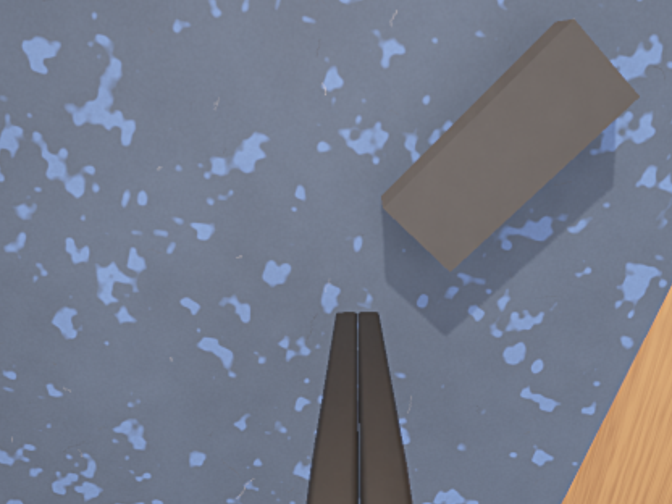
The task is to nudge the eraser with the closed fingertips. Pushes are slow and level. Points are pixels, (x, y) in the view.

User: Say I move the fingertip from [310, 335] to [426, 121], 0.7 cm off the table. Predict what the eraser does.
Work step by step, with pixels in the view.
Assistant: In the view, it goes mostly up.
The center of mass is at [501, 149].
The push's line passes left of the center of mass.
Pushing up, left of the center of mass, turns it clockwise.
Answer: It slides, and turns clockwise by about 35° (seen from above).
